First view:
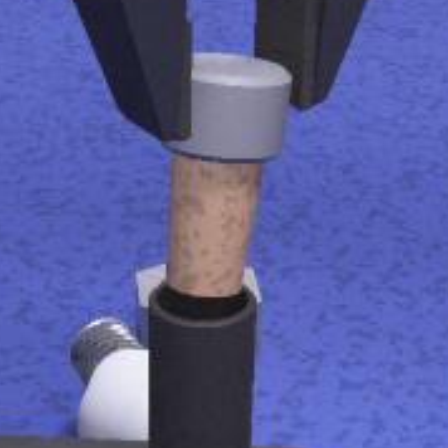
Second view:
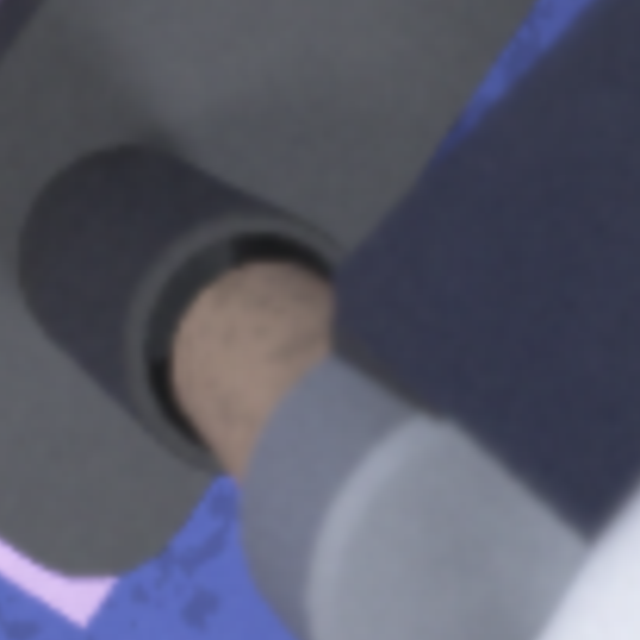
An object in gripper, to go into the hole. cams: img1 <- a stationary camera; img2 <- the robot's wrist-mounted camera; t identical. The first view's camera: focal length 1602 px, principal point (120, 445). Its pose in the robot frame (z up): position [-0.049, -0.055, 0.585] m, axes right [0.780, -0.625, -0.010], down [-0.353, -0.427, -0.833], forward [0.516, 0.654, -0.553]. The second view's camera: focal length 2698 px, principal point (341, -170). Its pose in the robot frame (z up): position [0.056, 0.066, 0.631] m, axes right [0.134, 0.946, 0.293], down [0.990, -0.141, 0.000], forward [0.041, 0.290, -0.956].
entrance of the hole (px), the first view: (202, 298)
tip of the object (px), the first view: (203, 284)
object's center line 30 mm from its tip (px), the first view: (226, 83)
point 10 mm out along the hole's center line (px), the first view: (203, 238)
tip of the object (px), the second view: (261, 353)
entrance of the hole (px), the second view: (253, 345)
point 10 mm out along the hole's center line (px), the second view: (299, 376)
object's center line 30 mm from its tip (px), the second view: (464, 555)
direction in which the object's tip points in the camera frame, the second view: [-0.37, -0.16, 0.91]
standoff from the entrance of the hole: 2.5 mm
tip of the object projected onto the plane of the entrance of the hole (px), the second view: (250, 346)
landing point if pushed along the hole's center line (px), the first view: (203, 298)
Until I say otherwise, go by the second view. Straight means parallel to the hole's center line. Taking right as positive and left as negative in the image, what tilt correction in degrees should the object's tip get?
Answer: 5°
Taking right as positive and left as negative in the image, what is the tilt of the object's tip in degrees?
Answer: -5°
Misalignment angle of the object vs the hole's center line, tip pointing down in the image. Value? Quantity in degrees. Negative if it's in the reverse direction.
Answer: -9
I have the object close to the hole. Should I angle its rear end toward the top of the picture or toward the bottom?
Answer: Top
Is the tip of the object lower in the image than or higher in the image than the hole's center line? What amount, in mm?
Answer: 0.0 mm
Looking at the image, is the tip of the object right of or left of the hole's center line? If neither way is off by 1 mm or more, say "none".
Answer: none
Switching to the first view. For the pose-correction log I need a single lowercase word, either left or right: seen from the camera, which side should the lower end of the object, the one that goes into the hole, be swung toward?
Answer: right
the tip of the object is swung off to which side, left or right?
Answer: left
